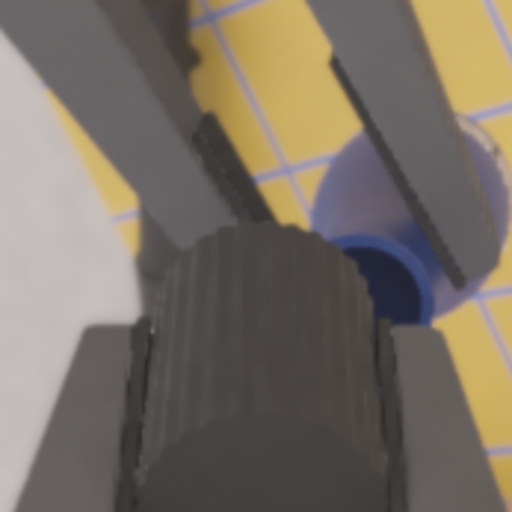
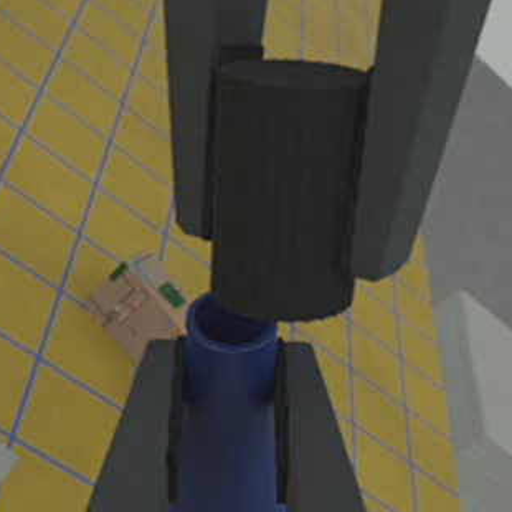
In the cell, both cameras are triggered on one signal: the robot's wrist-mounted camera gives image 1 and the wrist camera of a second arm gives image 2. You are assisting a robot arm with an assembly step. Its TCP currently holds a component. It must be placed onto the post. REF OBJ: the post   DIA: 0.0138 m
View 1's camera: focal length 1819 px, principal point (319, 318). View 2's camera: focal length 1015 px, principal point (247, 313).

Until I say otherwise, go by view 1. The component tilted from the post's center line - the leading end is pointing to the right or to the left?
Left
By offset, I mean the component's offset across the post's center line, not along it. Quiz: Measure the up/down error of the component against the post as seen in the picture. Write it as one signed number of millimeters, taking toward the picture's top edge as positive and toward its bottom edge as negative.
+1 mm
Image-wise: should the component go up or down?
Down
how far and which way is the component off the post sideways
8 mm left
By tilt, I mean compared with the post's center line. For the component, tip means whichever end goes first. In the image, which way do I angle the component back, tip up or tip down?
Tip down
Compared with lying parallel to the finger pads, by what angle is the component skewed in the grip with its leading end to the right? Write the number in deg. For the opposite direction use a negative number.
0
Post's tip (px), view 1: (363, 304)
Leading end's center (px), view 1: (264, 316)
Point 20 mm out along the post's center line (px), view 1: (334, 355)
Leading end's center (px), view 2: (281, 293)
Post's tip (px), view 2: (232, 317)
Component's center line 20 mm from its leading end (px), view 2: (291, 151)
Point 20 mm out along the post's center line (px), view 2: (236, 210)
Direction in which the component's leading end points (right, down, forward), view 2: [-0.05, 0.91, 0.40]
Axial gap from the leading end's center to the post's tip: 0.9 cm
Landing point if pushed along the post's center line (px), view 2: (277, 340)
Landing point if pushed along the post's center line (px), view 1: (280, 294)
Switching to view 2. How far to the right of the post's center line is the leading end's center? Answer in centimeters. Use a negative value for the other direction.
0.7
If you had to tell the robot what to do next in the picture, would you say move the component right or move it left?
I'd say move it left.
